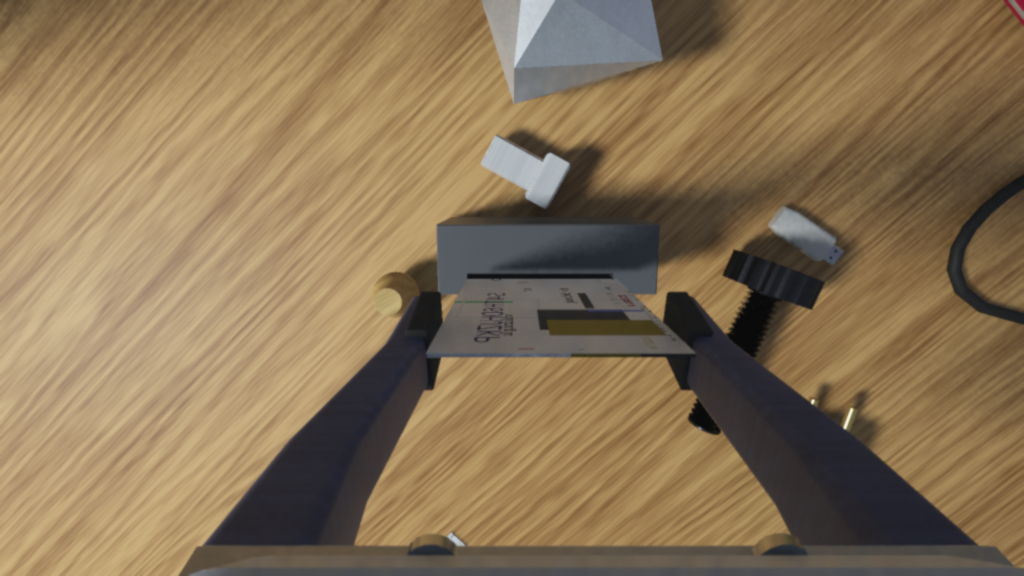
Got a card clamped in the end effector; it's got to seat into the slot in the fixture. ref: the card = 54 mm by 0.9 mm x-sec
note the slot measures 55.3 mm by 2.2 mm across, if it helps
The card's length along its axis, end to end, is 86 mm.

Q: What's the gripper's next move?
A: It's lined up and straight, so guide it straight in.
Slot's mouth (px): [540, 276]
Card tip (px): [541, 279]
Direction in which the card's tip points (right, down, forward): [0.00, -0.19, 0.98]
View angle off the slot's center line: 10 degrees
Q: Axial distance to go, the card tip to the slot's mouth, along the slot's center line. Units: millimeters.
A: Hard to tell when looking along the axis: probably 0 to 13 mm. A side view would help.
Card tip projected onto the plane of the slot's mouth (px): [540, 275]
